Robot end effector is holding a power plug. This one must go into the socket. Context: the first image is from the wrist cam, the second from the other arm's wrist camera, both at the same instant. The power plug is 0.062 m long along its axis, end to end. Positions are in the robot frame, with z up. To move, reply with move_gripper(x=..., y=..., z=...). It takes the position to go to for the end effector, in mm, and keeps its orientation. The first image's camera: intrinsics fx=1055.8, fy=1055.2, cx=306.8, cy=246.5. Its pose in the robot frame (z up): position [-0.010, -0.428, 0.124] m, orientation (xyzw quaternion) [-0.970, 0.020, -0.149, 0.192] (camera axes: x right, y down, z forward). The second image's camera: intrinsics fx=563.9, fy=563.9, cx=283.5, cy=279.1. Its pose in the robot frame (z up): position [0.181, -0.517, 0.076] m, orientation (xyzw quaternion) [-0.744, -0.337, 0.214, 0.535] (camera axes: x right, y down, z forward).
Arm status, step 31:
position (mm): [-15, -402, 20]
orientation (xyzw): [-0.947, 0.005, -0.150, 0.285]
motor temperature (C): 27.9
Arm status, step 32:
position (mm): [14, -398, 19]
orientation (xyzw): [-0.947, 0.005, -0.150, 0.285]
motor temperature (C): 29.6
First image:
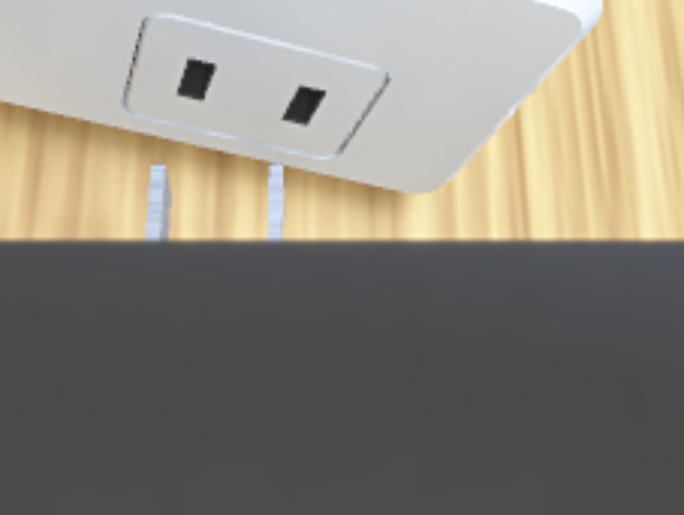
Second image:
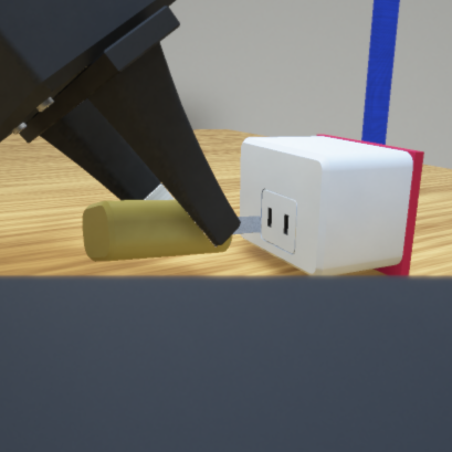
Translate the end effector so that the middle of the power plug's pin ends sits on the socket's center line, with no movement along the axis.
move_gripper(x=16, y=-398, z=20)

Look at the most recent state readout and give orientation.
[-0.947, 0.005, -0.150, 0.285]
